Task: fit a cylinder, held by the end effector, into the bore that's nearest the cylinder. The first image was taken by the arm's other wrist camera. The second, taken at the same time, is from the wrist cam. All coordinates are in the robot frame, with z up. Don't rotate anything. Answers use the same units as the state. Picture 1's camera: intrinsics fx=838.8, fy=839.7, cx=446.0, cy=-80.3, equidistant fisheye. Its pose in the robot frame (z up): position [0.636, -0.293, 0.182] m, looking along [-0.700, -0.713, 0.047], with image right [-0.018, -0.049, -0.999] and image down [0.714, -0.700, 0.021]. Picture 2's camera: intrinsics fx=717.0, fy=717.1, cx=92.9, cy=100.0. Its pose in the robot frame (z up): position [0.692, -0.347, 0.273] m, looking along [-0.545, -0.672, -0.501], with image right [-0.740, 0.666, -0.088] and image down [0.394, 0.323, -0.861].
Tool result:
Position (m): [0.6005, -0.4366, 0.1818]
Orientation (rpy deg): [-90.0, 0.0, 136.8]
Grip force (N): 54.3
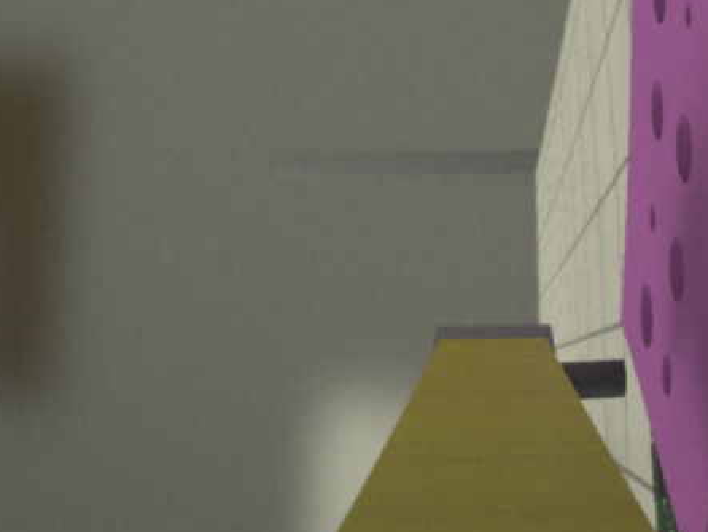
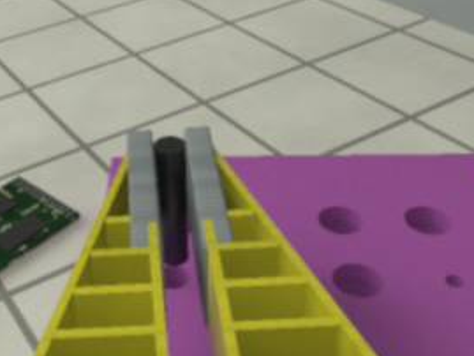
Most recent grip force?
54.3 N
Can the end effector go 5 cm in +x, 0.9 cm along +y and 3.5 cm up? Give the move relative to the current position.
[0.0500, 0.0090, 0.0350]
